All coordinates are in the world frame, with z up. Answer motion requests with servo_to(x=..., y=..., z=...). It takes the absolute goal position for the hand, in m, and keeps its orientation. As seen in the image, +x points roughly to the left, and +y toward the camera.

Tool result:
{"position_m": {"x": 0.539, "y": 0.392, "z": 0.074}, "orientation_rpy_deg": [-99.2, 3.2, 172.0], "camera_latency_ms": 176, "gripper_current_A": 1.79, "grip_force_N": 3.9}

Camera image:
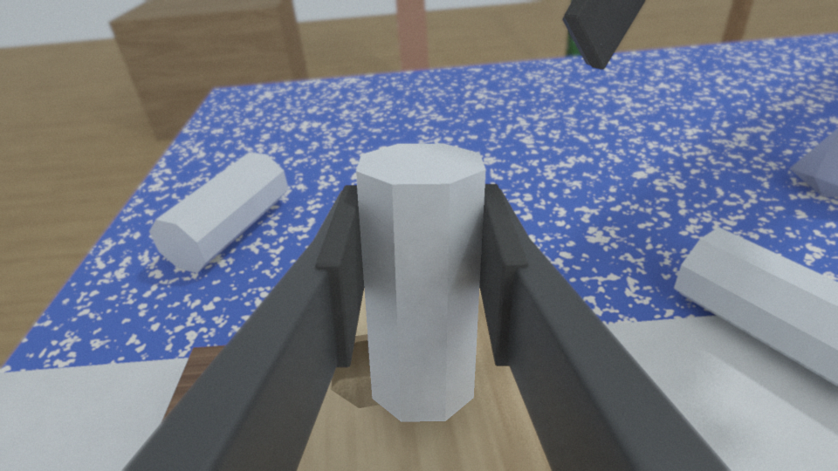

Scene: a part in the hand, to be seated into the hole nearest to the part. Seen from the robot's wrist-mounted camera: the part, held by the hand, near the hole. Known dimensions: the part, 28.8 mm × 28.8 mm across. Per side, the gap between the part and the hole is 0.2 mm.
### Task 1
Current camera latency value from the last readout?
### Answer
176 ms
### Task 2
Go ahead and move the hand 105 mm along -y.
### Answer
servo_to(x=0.539, y=0.287, z=0.074)
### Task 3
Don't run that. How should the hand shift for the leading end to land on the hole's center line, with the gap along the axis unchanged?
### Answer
servo_to(x=0.553, y=0.378, z=0.074)
